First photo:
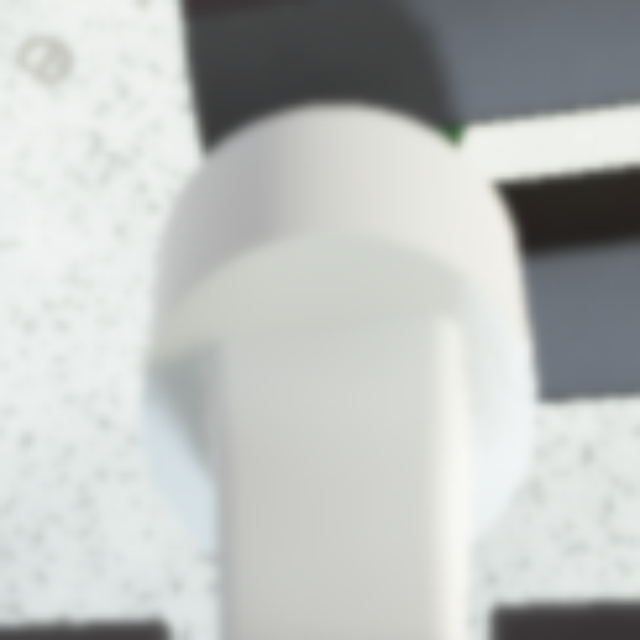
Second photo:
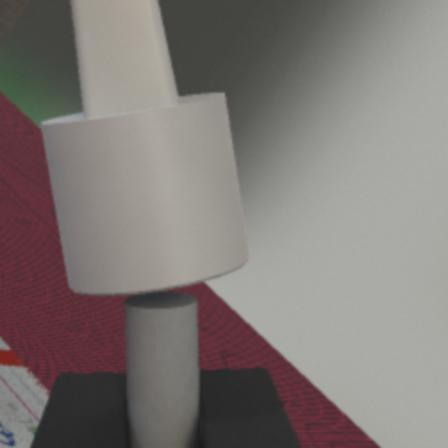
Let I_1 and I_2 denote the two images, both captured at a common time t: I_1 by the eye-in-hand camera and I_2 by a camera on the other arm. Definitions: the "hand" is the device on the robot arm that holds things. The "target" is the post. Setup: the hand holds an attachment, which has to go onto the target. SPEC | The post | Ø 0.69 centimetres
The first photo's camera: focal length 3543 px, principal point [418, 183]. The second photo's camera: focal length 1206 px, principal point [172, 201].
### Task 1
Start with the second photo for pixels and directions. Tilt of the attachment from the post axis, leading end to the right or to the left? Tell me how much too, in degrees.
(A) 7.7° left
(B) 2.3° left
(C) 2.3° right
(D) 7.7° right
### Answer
D
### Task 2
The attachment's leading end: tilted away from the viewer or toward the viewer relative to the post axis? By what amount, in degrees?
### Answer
toward, 1.3°
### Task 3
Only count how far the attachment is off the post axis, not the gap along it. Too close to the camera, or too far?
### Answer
Too far.
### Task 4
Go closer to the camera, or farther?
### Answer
Closer.
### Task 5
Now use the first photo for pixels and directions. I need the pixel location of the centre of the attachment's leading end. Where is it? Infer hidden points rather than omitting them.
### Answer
[335, 274]
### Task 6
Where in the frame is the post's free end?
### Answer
[361, 258]
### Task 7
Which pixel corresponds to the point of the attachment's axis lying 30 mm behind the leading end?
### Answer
[340, 567]
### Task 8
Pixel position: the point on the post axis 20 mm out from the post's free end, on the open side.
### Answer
[371, 378]
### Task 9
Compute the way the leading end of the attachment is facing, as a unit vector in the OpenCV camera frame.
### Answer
[-0.03, -0.37, 0.93]
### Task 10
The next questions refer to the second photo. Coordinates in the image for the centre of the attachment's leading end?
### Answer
[159, 272]
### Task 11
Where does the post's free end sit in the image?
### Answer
[160, 300]
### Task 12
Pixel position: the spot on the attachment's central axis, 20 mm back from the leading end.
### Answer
[125, 63]
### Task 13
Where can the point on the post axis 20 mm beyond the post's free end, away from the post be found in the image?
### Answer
[154, 87]
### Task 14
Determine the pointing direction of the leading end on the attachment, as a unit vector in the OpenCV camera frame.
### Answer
[0.16, 0.98, 0.13]
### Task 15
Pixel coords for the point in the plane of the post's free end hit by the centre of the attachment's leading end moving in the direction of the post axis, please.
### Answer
[160, 296]
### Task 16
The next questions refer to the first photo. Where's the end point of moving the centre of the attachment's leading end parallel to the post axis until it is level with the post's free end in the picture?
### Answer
[335, 261]
